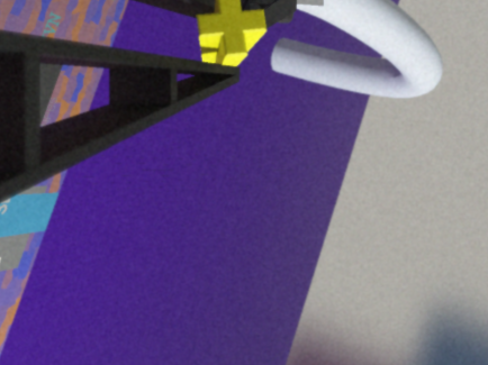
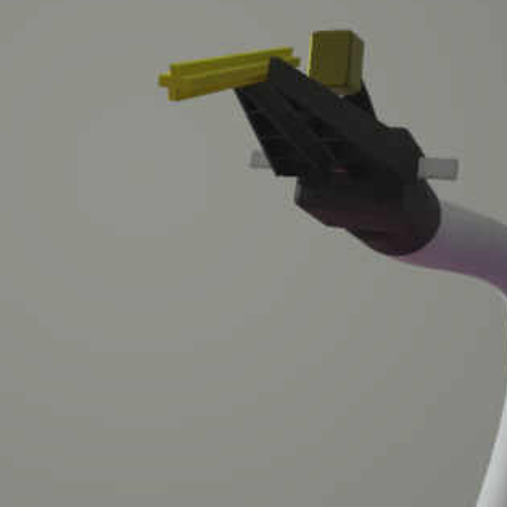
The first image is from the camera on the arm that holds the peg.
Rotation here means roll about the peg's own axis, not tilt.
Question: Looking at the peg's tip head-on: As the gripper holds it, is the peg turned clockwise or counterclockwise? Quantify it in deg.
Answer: 8° clockwise
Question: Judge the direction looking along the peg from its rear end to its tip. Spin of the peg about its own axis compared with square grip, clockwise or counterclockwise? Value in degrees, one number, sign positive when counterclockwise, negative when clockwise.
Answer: 8
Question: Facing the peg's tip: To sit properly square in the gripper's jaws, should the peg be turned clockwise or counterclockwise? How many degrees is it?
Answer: 8° counterclockwise
